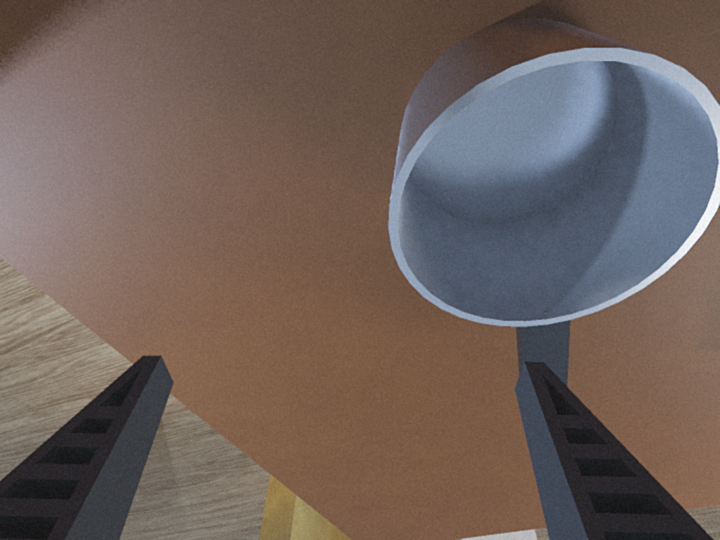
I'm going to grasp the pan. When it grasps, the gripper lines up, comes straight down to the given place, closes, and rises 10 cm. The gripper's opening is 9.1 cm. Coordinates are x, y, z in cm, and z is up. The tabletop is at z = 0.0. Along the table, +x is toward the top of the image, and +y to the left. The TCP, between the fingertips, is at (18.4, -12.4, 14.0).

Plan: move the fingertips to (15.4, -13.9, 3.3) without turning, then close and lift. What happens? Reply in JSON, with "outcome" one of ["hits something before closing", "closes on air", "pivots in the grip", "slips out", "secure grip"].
{"outcome": "pivots in the grip"}

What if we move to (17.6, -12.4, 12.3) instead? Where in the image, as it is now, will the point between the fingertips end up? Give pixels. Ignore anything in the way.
(345, 344)

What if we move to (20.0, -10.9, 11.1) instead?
(295, 253)

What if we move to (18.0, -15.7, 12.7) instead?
(459, 347)

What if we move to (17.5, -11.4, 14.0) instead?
(306, 392)

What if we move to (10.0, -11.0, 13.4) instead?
(311, 489)

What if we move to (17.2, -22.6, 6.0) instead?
(605, 232)

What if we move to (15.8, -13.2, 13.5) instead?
(371, 412)
